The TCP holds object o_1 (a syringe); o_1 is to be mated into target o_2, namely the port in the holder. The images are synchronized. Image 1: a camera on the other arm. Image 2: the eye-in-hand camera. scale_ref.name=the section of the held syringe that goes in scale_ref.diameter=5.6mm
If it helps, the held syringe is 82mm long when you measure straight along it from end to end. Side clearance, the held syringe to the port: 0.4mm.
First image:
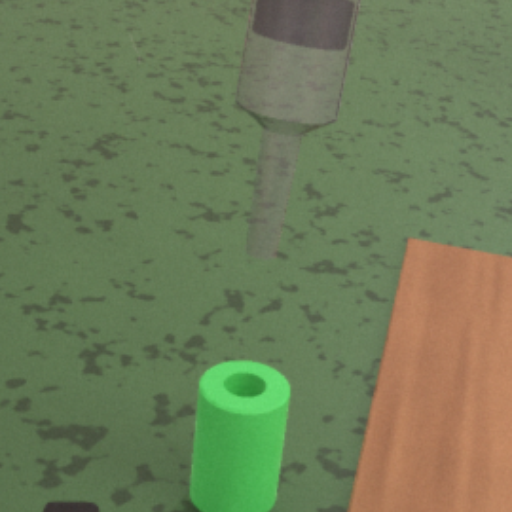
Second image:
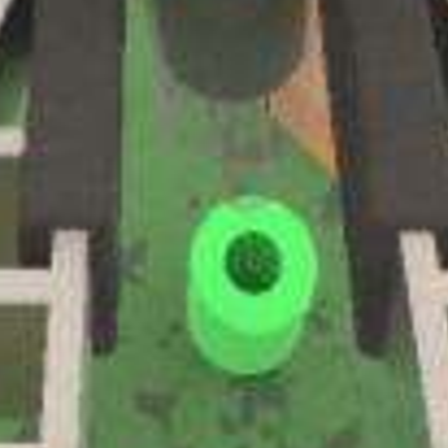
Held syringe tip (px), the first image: (260,253)
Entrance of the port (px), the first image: (245,384)
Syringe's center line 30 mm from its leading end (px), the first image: (297,48)
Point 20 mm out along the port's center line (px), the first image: (258,270)
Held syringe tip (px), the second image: (247,191)
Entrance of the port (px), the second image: (253,262)
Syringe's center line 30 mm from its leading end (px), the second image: (233,37)
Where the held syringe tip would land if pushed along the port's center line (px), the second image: (238,250)
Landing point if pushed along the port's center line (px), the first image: (246,377)
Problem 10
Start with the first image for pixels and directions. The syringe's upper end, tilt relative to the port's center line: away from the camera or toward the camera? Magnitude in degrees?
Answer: Away, 8.5°
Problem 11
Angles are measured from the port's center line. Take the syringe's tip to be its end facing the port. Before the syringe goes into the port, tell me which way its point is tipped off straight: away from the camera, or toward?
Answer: Toward
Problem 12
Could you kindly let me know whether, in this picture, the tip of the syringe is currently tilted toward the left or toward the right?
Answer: The tip is tilted toward the left.
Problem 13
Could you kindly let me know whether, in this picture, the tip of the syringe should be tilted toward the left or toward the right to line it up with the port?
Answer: The tip should be tilted toward the right.
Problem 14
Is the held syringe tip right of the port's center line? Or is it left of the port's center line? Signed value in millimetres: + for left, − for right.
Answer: -0.1
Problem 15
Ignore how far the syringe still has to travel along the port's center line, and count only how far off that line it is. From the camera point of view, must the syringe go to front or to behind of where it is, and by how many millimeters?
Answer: To front, 2.0 mm
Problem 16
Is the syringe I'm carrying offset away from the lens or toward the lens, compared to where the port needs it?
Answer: It's offset away from the lens.
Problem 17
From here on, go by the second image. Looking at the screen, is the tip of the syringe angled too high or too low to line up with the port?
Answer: Too low
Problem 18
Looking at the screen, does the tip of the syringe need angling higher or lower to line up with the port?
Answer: Higher
